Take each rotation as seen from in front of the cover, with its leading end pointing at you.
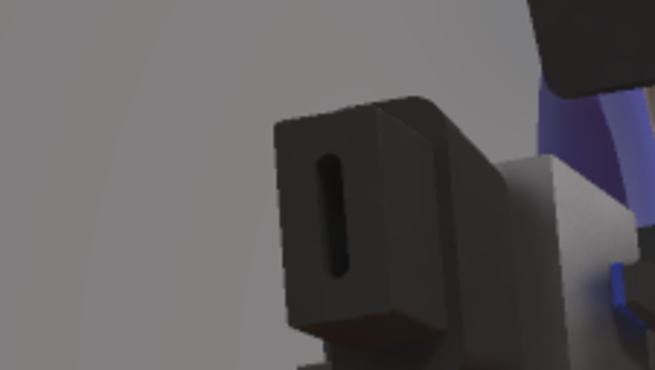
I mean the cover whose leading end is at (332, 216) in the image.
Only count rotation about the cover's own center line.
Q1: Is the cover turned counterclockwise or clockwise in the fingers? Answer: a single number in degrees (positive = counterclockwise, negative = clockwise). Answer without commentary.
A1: 0
